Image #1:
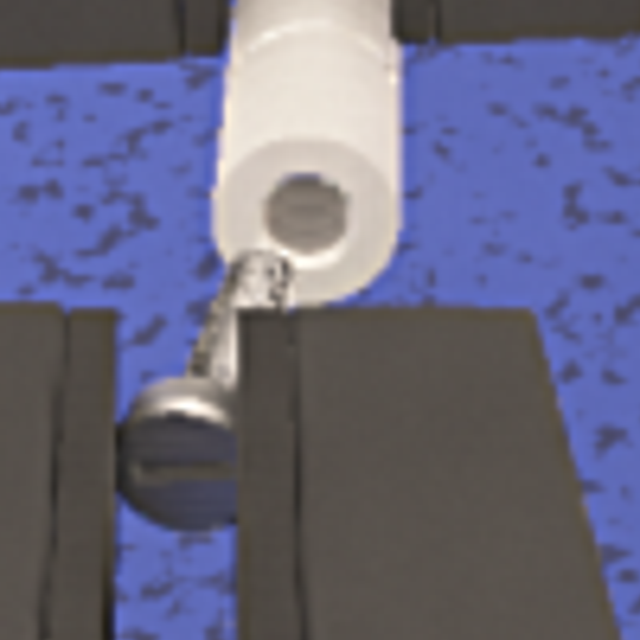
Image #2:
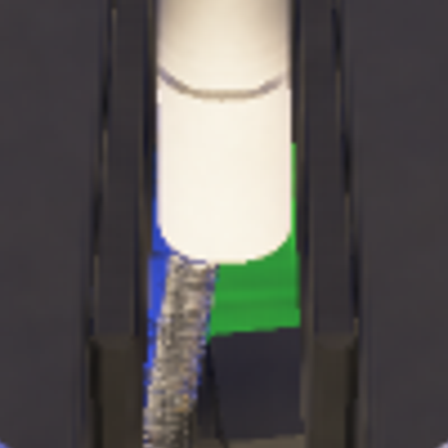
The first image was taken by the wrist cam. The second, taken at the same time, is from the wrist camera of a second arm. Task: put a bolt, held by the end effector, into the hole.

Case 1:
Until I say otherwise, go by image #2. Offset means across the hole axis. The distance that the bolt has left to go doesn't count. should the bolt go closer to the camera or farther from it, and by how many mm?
closer to the camera, 1.1 mm
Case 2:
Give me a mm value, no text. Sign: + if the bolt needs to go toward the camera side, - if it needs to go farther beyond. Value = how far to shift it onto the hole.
1.1
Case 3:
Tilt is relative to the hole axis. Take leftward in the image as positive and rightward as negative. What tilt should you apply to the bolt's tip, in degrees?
8°
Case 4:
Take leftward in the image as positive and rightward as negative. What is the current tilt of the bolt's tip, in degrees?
-8°
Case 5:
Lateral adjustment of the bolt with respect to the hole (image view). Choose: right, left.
Right
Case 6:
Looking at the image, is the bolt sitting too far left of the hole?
Yes
